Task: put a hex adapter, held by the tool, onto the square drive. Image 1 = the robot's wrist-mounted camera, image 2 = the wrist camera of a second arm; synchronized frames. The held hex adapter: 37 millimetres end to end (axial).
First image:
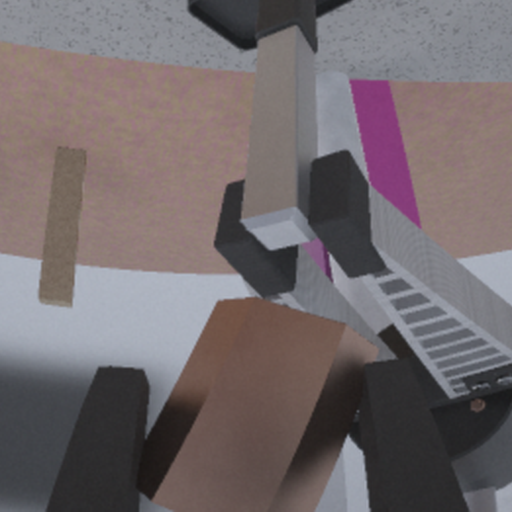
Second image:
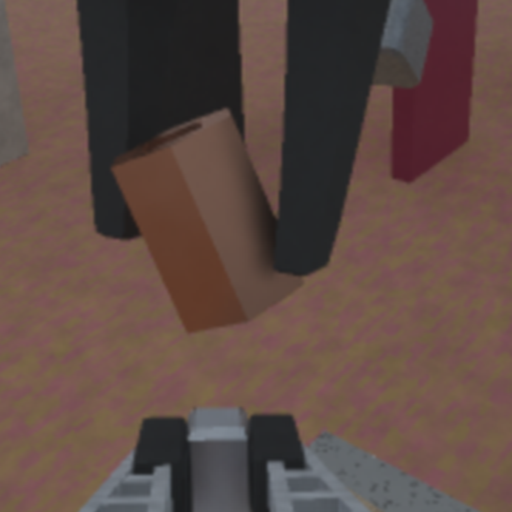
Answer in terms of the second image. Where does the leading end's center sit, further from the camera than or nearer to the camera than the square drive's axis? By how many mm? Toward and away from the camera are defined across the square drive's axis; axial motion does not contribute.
further, 4.1 mm
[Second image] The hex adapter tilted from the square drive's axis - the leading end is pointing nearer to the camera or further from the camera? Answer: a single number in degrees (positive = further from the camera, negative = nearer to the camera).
3
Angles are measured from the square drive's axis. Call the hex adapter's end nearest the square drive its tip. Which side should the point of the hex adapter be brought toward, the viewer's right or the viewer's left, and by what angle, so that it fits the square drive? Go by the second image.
The viewer's left, 21°
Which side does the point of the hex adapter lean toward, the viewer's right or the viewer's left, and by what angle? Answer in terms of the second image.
The viewer's right, 21°
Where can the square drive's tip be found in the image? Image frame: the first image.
(280, 235)
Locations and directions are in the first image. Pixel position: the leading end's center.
(297, 325)
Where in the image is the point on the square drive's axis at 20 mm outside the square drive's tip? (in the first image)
(275, 320)
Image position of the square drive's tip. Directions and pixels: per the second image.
(217, 417)
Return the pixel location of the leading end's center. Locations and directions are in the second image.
(243, 298)
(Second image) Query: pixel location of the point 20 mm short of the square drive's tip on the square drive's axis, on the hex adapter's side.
(213, 323)
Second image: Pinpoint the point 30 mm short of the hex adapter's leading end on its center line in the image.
(184, 167)
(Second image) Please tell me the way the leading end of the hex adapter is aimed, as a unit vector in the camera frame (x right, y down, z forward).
[0.40, 0.91, 0.13]
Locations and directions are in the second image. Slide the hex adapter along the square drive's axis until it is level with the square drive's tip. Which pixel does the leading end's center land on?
(247, 408)
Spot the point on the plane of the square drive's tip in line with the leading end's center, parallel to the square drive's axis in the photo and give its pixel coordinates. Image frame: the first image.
(300, 219)
